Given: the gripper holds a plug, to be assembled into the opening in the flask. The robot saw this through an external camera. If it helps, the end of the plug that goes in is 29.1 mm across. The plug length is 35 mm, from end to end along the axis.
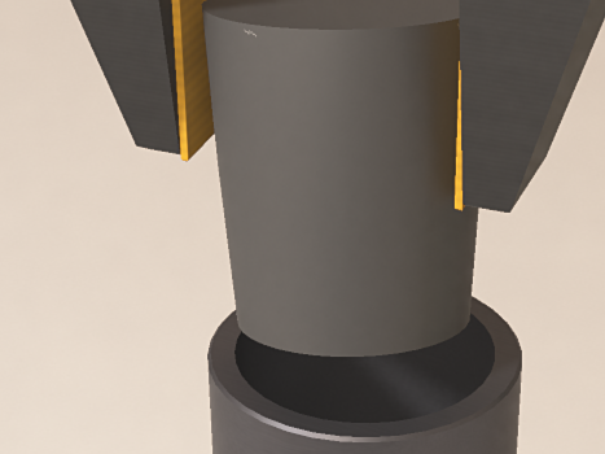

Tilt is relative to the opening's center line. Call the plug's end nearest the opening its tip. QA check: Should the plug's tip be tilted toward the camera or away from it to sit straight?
The tip should be tilted 12° away from the camera.

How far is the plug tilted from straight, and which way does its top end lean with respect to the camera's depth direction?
12 degrees, top end away from the camera

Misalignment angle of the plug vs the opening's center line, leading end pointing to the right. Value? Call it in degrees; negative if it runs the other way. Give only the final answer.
1

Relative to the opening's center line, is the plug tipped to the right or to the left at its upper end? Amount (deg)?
1° left

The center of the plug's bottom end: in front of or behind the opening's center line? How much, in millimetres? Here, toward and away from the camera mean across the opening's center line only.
0.5 mm behind

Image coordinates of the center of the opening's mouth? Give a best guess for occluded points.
(365, 349)

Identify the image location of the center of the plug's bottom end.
(353, 316)

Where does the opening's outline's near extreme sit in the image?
(365, 423)

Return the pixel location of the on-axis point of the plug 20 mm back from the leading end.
(350, 142)

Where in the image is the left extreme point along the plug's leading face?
(237, 318)

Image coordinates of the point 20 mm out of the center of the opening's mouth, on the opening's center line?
(365, 193)

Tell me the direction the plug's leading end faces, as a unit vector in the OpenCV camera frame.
[0.01, 0.91, 0.42]

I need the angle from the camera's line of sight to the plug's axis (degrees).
71

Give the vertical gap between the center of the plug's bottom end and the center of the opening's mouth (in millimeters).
4.1

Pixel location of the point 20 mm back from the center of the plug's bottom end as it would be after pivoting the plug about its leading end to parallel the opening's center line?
(353, 156)

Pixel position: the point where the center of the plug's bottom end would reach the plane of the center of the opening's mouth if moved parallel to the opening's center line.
(353, 347)
